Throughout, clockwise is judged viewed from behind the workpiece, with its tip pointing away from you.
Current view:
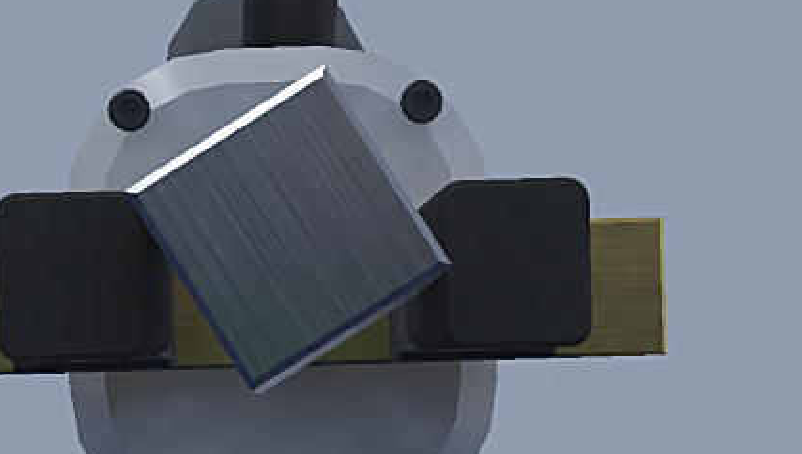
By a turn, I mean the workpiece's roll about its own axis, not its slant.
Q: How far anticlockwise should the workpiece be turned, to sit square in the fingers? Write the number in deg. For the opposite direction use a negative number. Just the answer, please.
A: +31
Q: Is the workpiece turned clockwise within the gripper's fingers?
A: yes
